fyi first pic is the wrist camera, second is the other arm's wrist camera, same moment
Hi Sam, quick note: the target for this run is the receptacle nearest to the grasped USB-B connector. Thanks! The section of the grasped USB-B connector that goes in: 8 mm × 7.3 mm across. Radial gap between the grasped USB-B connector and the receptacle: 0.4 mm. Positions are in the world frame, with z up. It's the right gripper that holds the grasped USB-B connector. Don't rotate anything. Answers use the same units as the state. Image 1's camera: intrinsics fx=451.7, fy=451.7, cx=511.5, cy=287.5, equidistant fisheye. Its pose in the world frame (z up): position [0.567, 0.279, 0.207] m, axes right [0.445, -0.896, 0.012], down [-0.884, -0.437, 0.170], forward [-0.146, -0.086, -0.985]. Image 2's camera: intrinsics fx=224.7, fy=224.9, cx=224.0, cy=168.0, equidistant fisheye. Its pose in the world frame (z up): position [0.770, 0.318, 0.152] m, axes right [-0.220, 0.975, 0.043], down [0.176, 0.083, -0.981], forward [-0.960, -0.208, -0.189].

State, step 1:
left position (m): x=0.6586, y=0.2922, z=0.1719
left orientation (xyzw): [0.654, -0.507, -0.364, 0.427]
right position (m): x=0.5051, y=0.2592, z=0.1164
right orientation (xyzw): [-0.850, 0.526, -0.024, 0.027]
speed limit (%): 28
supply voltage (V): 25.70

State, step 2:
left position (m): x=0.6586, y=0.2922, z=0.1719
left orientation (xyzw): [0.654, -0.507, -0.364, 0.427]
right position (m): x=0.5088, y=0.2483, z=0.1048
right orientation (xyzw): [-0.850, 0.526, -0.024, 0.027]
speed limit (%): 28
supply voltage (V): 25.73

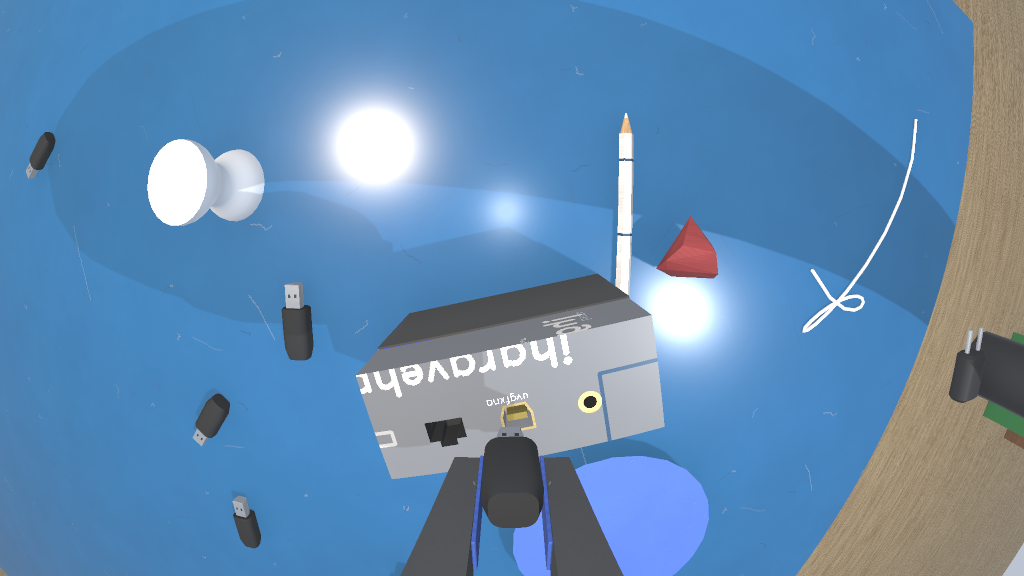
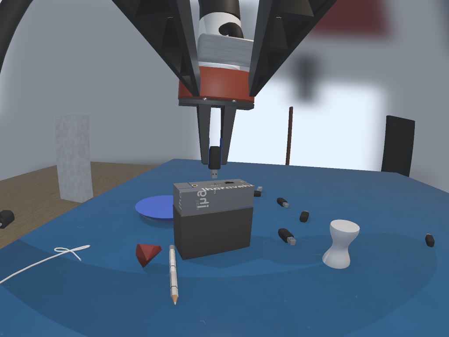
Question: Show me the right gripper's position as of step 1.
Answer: x=0.5051, y=0.2592, z=0.1164

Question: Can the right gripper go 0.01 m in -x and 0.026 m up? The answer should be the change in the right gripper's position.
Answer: x=-0.0100, y=0.0000, z=0.0260
